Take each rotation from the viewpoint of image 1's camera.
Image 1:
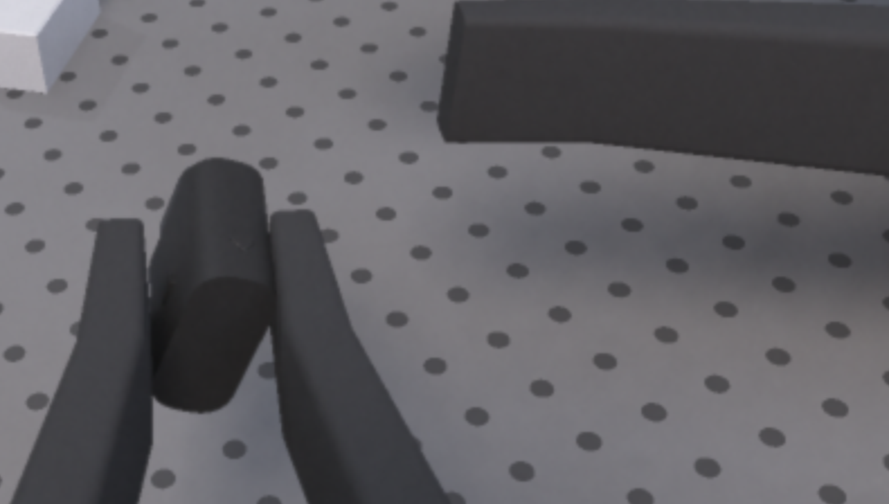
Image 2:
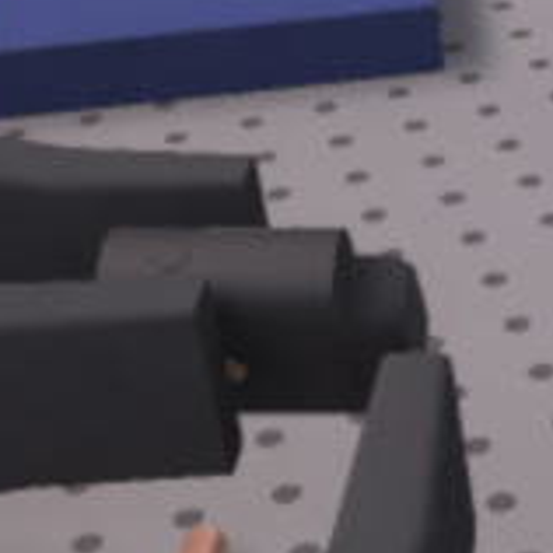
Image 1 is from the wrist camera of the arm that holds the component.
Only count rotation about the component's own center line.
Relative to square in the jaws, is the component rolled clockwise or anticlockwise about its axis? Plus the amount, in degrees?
clockwise, 20 degrees
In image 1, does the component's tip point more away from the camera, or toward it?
away
